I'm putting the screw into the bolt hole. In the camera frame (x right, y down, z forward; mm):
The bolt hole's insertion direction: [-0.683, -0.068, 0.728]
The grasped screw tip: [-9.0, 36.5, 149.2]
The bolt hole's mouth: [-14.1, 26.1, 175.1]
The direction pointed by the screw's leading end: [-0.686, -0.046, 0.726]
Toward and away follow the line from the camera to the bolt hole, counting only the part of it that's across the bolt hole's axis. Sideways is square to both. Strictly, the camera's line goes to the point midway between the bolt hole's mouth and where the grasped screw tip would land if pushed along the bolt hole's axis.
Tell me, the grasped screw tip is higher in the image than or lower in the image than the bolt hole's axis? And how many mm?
Lower, 13.3 mm
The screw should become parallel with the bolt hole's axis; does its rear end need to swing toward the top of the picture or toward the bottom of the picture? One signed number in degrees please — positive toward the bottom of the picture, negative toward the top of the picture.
1
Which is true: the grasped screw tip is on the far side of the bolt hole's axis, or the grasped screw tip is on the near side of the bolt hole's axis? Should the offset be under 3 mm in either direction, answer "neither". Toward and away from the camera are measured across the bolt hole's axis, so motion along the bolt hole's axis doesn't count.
Near side
